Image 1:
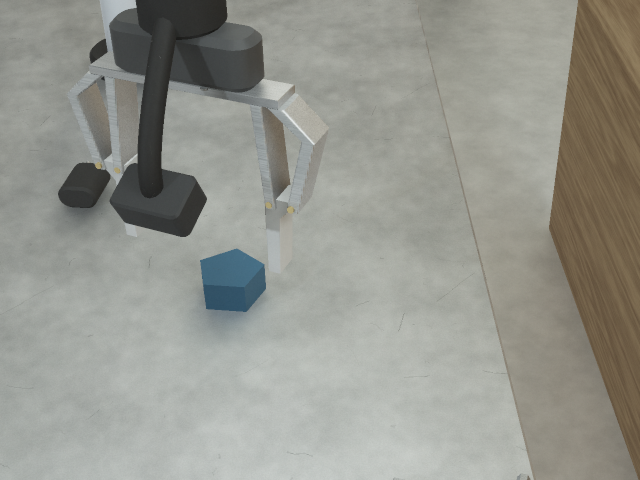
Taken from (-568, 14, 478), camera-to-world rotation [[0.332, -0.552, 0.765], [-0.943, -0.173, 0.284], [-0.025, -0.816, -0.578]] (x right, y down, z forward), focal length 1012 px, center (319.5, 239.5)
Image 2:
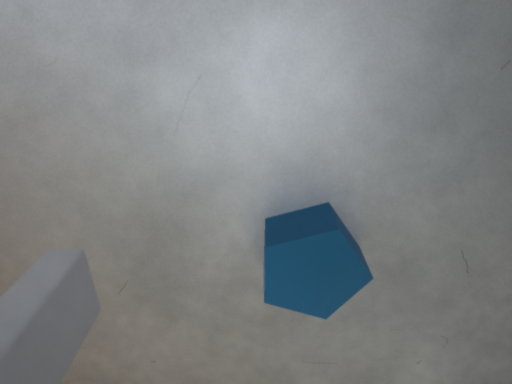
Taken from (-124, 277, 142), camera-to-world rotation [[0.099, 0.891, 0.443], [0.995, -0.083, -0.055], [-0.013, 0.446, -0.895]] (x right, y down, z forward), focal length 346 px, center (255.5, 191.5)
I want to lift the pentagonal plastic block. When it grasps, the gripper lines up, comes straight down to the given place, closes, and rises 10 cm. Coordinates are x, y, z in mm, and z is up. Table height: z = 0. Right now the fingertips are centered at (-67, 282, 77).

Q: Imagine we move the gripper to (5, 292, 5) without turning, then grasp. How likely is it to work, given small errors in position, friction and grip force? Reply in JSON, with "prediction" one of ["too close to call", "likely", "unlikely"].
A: {"prediction": "unlikely"}
